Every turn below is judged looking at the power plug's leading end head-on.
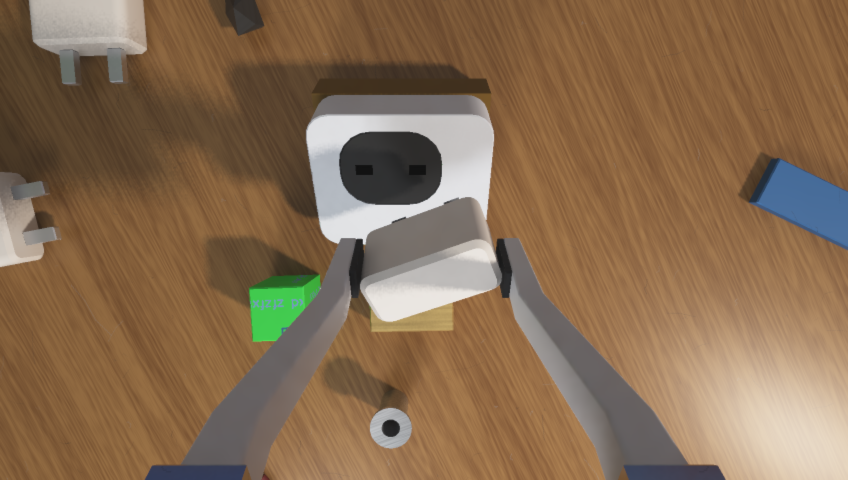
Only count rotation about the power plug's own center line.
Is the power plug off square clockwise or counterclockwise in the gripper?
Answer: clockwise
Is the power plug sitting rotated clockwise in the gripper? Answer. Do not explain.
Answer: yes
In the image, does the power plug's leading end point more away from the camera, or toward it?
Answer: away
